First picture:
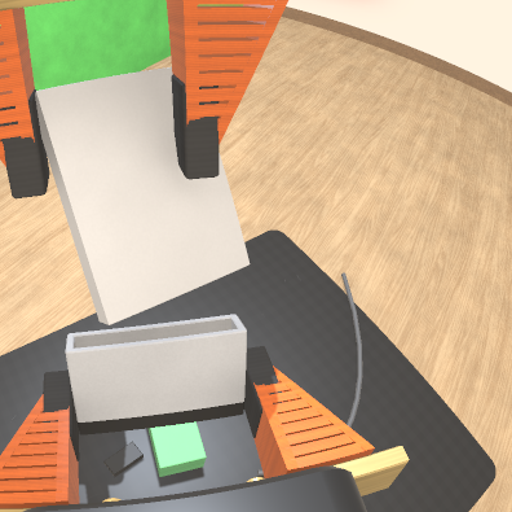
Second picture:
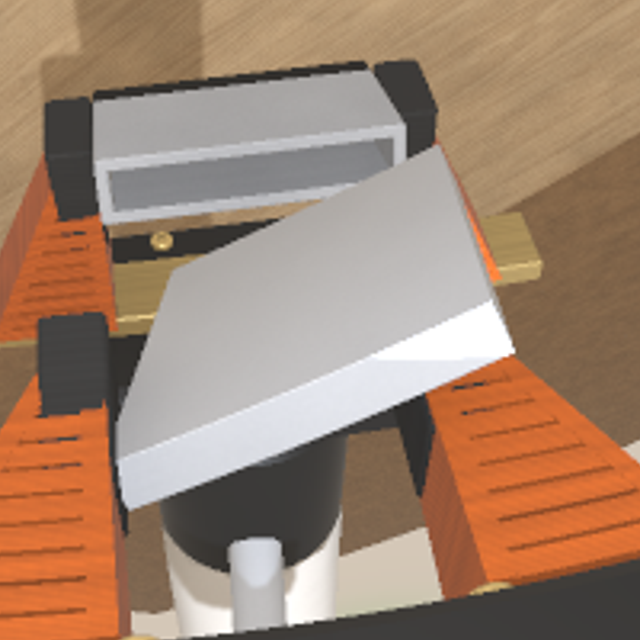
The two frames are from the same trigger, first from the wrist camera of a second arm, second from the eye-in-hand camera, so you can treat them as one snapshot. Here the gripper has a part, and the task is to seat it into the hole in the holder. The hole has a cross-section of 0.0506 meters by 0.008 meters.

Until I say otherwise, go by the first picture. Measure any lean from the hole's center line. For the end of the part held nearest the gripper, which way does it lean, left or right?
left

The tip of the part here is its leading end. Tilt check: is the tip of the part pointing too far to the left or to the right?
right

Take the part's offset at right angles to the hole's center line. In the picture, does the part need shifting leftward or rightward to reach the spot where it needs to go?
It needs shifting leftward.

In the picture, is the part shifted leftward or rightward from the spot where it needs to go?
It's shifted rightward.

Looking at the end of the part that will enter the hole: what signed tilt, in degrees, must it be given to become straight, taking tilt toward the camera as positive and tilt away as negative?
-9°

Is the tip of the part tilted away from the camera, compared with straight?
No

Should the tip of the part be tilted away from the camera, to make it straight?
Yes

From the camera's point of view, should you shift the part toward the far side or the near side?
The far side
